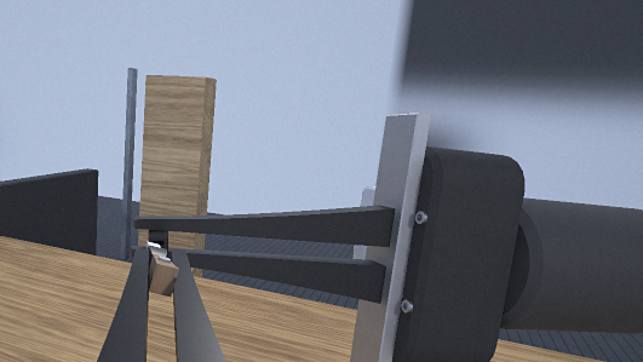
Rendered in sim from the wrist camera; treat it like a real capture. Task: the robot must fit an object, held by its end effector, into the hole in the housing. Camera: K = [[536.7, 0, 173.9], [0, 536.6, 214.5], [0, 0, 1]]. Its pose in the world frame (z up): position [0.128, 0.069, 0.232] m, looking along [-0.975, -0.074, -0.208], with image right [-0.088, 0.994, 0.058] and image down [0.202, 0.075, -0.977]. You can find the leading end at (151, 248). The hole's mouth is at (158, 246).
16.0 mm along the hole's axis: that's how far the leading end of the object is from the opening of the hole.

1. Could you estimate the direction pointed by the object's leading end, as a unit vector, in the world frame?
[-0.98, -0.20, -0.07]
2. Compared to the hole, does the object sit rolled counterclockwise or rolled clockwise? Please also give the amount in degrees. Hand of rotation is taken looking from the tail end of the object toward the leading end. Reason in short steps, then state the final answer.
Across its leading end, its midline runs from (145, 247) to (157, 250)
Matched to the hole, that would run from (145, 249) to (157, 248)
So it's rolled about 16° clockwise
Answer: 16 degrees clockwise
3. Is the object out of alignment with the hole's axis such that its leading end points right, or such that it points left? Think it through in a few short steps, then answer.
Leading end at (151, 248)
30 mm back along its center line: (160, 272)
If it were straight, that would be at (149, 273)
The difference has a component of 11.1 px right
At about 3.98 px/mm, that's 11.1 / 3.98 = 2.8 mm
Its tail end leans asin(2.8 / 30) = 5° that way, so its leading end points left
Answer: Left
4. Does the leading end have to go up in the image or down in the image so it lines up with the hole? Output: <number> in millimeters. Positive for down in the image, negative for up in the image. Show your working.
Leading end at (151, 248), hole at (158, 246)
Gap along the axis ≈ 16.0 mm
Pushed straight in, it lands at (152, 239)
Its miss has a component of 7.5 px up in the image
Scale that way ≈ 2.92 px/mm
Offset = 7.5 / 2.92 = 2.6 mm
Answer: 2.6
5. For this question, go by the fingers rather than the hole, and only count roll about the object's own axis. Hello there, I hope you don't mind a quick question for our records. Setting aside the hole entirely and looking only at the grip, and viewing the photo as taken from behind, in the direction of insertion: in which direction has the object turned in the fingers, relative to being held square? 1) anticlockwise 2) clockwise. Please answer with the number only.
2
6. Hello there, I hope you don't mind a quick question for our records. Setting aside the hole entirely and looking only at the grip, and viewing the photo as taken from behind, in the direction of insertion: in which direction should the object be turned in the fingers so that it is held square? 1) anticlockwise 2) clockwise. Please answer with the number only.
1
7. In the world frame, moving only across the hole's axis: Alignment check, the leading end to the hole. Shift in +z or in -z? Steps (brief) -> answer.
Move right ≈ 2.0 mm, along [-0.11, 0.99, 0.06]
Move down in the image ≈ 2.6 mm, along [0.06, 0.06, -1.00]
z: 2.0 × 0.06 + 2.6 × -1.0 = -2.5 mm
Answer: -z
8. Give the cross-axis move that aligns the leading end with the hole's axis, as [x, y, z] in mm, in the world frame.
[-0.1, 2.2, -2.4]
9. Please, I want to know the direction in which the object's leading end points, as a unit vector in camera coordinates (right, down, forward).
[-0.12, -0.14, 0.98]
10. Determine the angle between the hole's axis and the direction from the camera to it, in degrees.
12
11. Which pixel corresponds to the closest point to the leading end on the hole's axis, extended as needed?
(158, 256)
